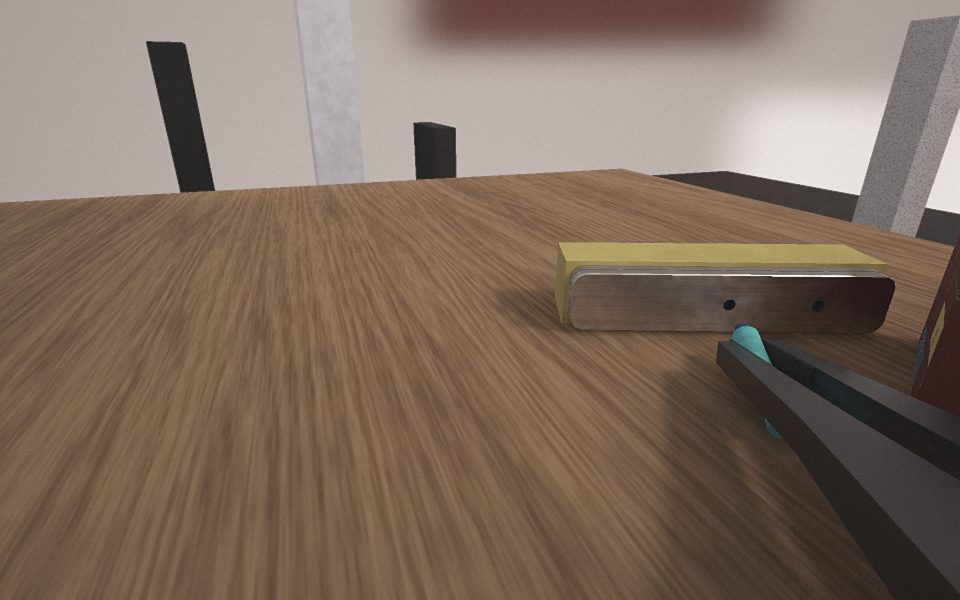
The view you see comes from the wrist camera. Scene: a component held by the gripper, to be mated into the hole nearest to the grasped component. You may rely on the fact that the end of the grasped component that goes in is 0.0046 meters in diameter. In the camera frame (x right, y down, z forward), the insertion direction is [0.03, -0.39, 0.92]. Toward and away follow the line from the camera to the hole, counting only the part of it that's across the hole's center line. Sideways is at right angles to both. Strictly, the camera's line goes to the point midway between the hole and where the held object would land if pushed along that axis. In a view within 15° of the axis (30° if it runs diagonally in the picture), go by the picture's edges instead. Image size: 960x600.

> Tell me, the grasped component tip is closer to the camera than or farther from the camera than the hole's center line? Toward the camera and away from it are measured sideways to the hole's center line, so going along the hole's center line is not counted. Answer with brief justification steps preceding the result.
Tip at (741, 327), hole at (729, 305)
Gap along the axis ≈ 22.0 mm
Pushed straight in, it lands at (716, 304)
Its miss has a component of 9.2 px closer to the camera
Scale that way ≈ 2.17 px/mm
Offset = 9.2 / 2.17 = 4.2 mm
=> closer
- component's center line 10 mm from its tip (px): (748, 343)
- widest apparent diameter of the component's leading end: 14 px
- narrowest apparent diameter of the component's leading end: 10 px
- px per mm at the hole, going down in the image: 2.6
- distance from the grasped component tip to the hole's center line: 5.3 mm
